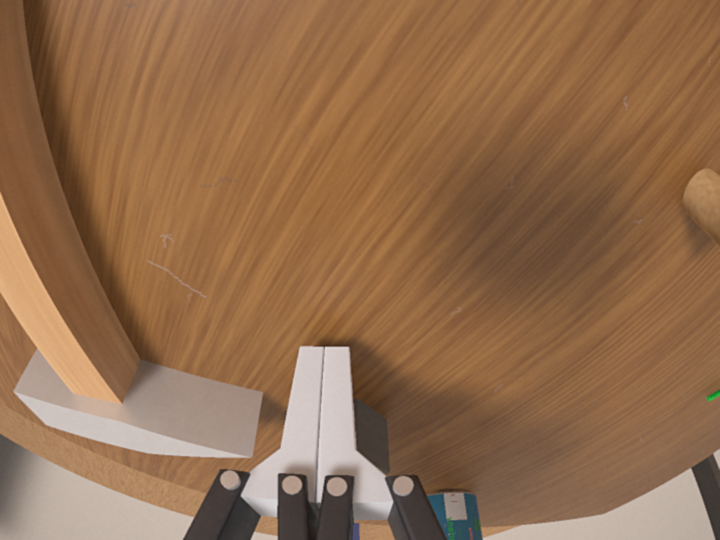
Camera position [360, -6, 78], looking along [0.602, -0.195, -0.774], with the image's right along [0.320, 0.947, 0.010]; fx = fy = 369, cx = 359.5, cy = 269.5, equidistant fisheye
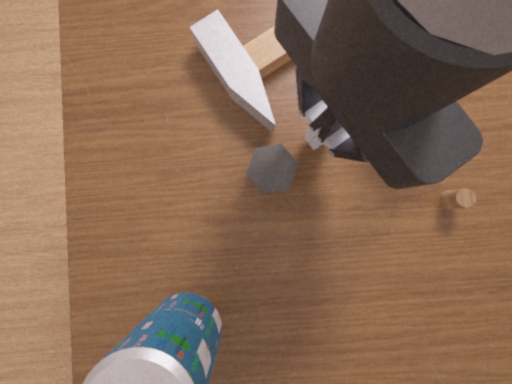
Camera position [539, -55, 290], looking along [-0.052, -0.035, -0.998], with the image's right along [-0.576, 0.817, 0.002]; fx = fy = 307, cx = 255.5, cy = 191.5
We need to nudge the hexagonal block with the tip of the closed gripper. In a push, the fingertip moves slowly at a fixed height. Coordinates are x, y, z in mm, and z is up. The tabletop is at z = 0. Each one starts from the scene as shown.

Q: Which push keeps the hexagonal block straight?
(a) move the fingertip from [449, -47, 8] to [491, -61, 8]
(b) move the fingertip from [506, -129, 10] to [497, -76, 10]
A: (a)

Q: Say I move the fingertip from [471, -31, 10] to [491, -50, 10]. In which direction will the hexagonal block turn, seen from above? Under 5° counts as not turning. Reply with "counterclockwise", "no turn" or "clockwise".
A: no turn

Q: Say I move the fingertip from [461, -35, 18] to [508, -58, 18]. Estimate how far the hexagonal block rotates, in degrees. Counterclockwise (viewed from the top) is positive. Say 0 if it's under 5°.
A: -30

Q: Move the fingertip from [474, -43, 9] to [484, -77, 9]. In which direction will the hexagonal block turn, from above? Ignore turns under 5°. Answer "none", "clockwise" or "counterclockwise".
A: counterclockwise
